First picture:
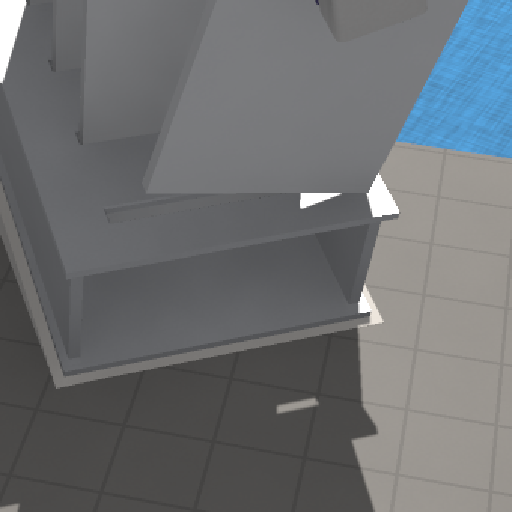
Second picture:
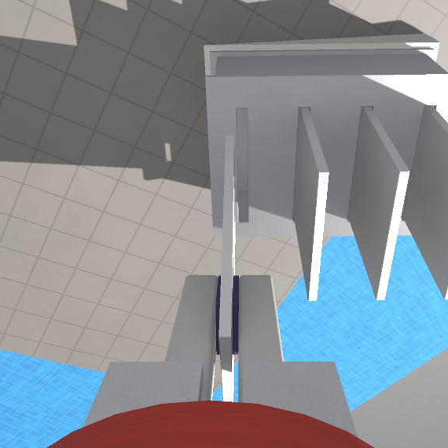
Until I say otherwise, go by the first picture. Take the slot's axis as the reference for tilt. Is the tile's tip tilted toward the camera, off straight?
Yes.

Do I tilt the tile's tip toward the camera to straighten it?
No.

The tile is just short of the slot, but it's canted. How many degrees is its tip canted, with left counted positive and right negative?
+11°

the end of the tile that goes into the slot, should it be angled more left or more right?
right

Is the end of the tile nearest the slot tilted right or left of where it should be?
left

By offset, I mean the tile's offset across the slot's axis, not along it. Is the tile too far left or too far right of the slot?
right

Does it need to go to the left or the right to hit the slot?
left

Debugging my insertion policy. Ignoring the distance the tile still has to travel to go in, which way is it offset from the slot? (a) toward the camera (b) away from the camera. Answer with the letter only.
a

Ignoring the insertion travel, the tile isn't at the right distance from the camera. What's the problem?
It's too close to the camera.
